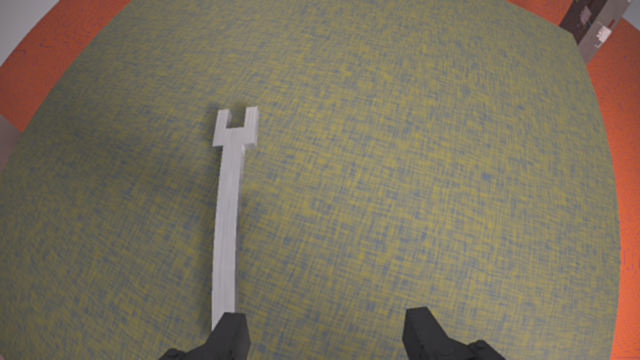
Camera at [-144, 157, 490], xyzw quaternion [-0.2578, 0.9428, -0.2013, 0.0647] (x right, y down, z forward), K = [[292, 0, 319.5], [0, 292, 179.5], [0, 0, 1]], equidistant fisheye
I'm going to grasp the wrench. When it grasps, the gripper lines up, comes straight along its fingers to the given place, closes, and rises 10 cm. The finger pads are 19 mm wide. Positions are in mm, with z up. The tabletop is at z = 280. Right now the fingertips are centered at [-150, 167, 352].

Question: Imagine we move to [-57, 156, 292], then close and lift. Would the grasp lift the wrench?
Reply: Yes.

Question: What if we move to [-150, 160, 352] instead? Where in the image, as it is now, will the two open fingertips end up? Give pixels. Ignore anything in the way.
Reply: [255, 317] and [410, 312]

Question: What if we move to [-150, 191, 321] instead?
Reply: [241, 357] and [368, 357]

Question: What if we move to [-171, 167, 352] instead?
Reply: [285, 353] and [439, 341]
